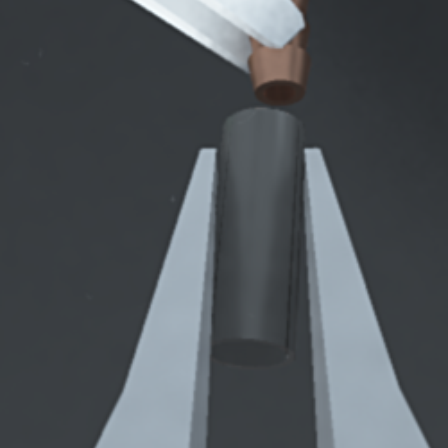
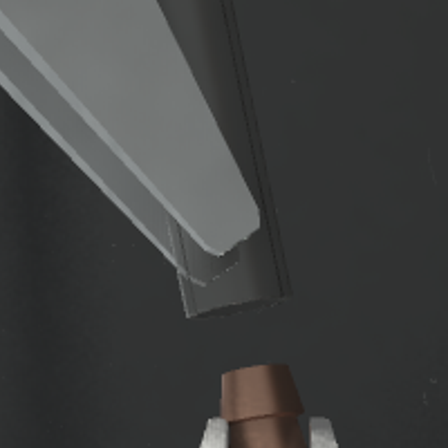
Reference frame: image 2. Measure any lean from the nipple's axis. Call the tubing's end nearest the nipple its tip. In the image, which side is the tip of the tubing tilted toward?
Right
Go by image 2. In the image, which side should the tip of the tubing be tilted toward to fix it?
Left
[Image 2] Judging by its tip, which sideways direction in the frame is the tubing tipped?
Right
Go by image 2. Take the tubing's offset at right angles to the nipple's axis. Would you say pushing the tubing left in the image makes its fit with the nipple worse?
Yes
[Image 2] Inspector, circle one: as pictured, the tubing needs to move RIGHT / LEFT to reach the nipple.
Right
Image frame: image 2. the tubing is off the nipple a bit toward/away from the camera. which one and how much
toward, 3.2 mm
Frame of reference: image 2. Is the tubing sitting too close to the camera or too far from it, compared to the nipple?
Too close
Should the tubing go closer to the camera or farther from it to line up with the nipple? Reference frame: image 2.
Farther
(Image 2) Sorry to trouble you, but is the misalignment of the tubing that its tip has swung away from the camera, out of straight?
Yes
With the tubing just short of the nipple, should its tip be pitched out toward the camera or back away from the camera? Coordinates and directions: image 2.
Out toward the camera
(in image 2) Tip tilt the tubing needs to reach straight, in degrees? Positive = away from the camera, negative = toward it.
-5°
